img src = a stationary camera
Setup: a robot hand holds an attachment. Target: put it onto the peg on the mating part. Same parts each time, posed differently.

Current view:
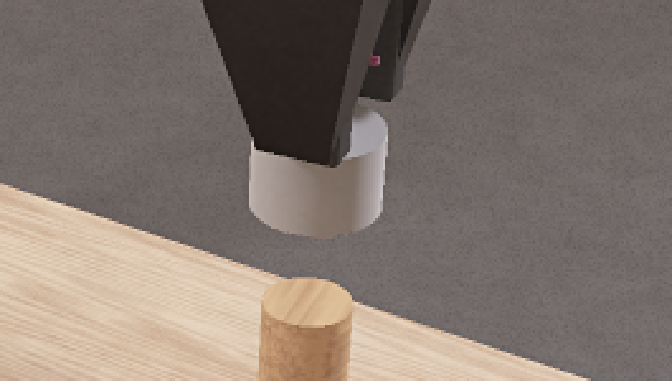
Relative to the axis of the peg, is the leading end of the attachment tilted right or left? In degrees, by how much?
0°

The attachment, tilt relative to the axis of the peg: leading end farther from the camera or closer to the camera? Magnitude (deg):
0°

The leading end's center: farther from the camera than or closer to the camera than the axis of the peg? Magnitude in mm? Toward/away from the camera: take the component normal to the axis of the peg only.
0.0 mm

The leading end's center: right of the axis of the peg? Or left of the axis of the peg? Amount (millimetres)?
0.0 mm

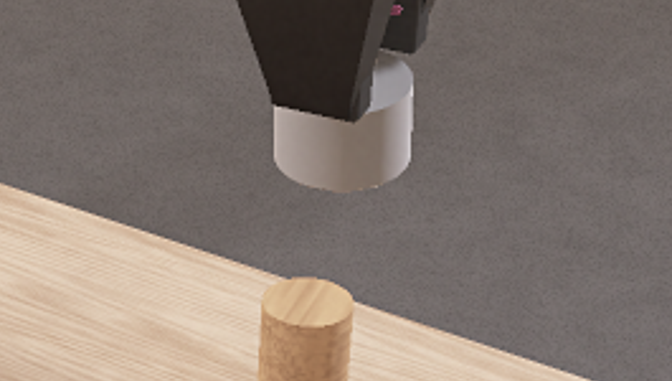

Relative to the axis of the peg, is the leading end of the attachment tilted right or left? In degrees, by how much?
3° right

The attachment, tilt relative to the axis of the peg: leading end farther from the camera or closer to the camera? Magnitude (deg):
3° farther

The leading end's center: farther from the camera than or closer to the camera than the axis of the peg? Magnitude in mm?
1.5 mm closer

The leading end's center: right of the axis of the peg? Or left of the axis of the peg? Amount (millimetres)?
3.7 mm right

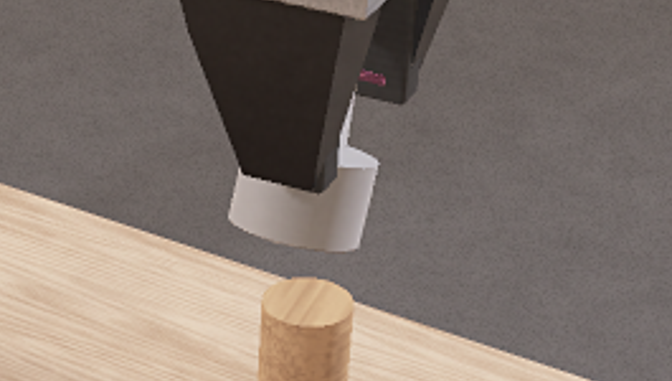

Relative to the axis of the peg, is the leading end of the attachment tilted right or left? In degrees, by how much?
9° left

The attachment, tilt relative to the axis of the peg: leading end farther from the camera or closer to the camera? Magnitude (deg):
18° closer

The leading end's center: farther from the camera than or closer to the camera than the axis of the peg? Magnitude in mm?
3.3 mm closer

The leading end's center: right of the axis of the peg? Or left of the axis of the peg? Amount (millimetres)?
3.1 mm left

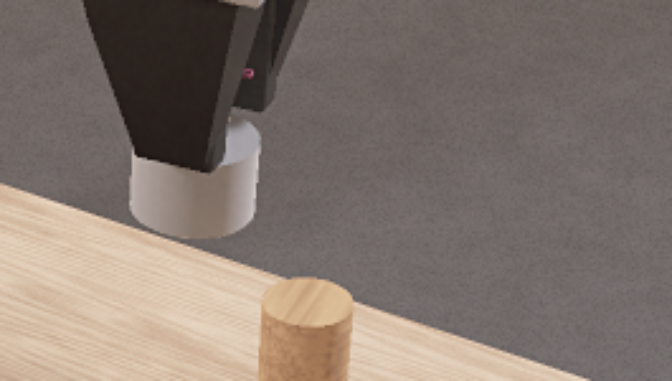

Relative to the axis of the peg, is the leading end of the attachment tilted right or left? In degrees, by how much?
2° left

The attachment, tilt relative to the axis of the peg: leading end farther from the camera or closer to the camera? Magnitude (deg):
0°

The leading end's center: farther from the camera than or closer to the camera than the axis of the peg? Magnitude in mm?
17.9 mm farther

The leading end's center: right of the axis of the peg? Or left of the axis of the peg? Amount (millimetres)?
20.0 mm left

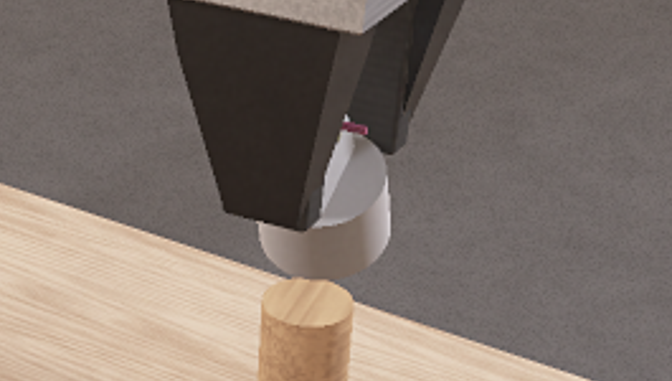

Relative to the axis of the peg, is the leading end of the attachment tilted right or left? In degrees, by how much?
6° right

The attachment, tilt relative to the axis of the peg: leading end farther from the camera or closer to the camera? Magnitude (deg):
20° farther

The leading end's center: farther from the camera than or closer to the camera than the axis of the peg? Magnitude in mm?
4.5 mm farther

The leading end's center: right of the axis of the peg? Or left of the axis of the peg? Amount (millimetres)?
2.0 mm right

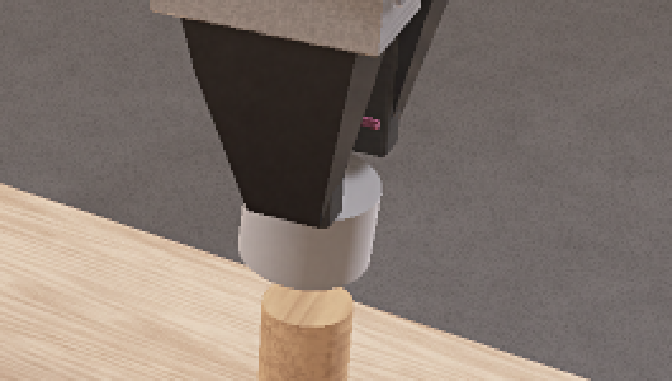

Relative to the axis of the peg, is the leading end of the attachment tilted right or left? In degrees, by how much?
4° left

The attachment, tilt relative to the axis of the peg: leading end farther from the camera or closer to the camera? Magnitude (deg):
5° farther

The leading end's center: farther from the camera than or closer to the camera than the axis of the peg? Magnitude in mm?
2.9 mm closer

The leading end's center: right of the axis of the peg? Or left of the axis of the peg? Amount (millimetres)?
1.2 mm left

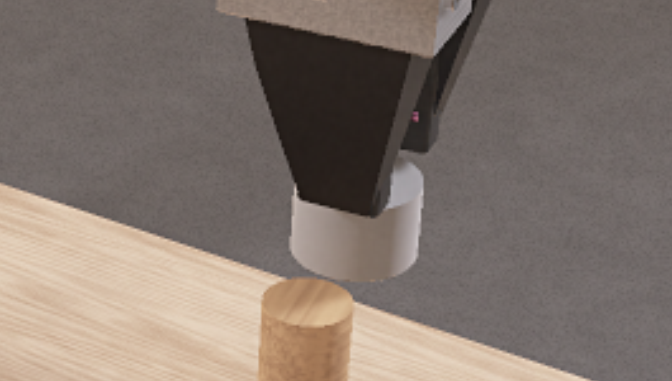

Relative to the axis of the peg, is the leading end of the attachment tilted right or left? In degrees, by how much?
0°

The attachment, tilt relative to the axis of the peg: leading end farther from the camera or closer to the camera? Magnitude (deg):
0°

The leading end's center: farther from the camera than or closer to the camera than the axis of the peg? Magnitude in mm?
15.1 mm farther

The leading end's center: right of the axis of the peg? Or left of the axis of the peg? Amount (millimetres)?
6.8 mm right
